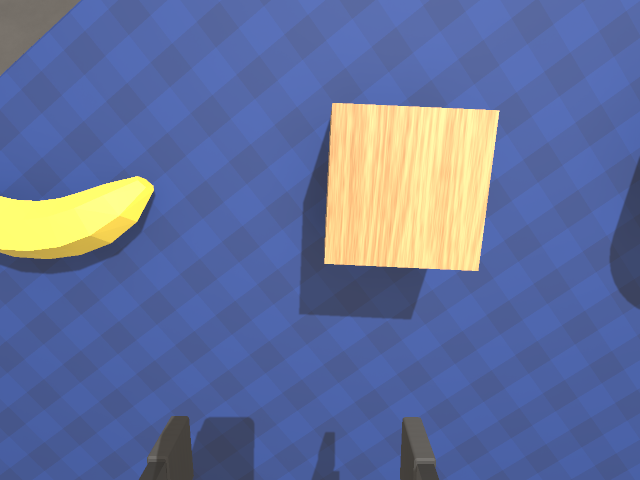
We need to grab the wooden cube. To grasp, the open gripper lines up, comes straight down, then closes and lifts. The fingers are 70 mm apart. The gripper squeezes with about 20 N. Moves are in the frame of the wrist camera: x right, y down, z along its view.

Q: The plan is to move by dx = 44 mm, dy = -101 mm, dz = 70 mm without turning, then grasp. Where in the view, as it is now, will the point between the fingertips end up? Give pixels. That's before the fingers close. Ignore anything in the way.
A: (391, 178)

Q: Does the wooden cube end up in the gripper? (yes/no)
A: yes
